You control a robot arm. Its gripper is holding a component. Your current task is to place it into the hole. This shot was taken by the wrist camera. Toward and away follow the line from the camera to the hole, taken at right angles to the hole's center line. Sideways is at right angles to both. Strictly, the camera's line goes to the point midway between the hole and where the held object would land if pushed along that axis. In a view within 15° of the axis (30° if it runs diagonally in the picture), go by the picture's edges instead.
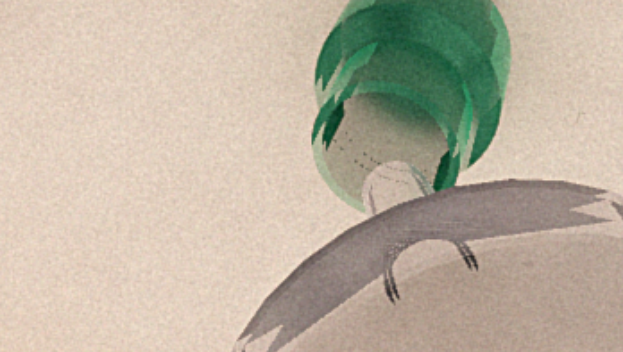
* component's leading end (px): (396, 193)
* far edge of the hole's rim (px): (367, 205)
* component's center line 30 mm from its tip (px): (442, 301)
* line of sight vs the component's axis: 27°
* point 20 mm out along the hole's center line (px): (362, 214)
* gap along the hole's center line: 20.8 mm
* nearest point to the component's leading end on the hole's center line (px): (361, 217)
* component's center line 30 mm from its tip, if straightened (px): (354, 311)
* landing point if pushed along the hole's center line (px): (418, 130)

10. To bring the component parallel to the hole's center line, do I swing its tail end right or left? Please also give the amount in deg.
left, 18°

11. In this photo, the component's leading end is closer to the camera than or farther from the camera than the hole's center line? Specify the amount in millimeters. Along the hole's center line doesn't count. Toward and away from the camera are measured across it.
closer, 5.8 mm

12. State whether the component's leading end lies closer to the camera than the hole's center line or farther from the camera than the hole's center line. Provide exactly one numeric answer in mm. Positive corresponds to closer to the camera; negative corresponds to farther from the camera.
5.8

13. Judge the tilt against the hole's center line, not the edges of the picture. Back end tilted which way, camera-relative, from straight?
Toward the camera.

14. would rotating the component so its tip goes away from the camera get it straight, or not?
no
